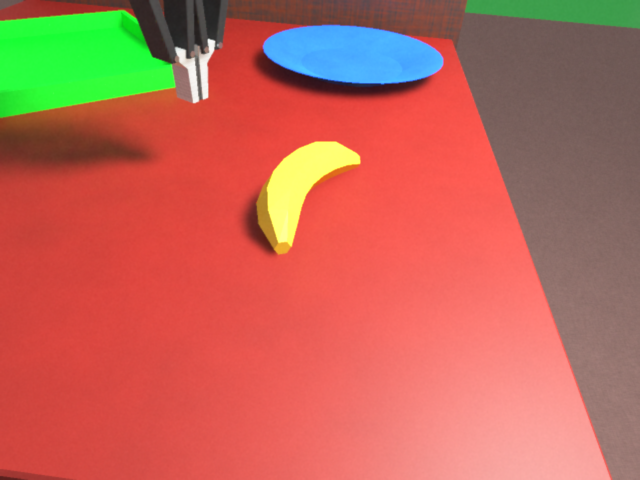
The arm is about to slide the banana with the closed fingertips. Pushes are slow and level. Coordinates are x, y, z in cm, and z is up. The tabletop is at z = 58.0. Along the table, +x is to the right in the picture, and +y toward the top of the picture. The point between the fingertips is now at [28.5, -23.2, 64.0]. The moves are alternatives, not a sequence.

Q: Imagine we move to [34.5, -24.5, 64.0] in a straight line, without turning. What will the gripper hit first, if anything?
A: Nothing

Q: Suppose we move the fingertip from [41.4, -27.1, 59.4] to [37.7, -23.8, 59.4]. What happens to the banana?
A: It slides, and turns counterclockwise by about 35° (seen from above).

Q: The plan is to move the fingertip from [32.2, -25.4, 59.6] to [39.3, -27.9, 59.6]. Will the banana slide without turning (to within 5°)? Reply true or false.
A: false

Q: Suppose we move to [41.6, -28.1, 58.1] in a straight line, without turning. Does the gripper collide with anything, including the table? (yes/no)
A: yes

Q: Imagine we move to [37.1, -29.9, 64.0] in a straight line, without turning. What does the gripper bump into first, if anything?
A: Nothing

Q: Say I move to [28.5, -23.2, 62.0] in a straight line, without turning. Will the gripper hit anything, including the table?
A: No
